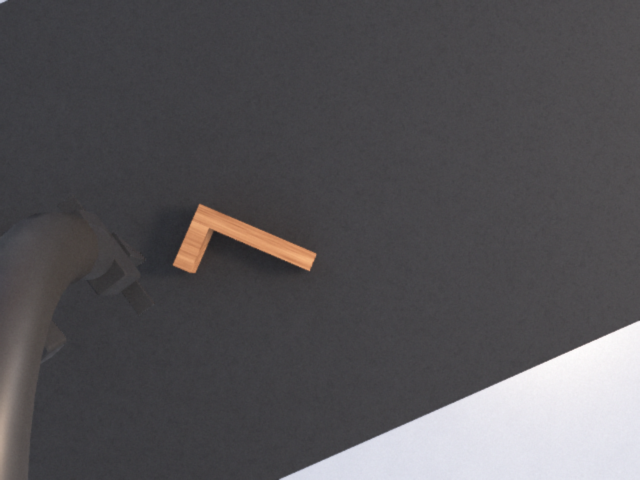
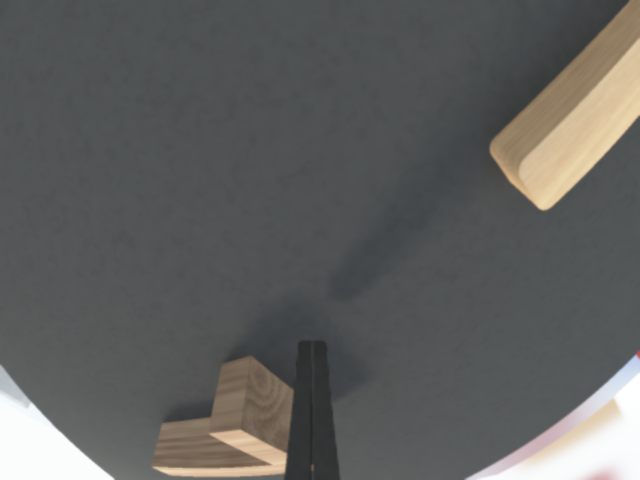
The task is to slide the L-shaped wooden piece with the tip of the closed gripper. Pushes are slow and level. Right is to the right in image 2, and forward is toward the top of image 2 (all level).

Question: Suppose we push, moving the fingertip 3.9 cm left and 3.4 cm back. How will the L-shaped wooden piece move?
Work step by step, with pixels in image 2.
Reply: The push goes from (312, 347) to (222, 390).
In image 2, it goes mostly left.
The center of mass is at (234, 439). Projected to the push's height, it's at (235, 432).
The push's line passes above the center of mass.
Pushing left, above the center of mass, turns it counterclockwise.
Answer: It slides, and turns counterclockwise by about 15° (seen from above).
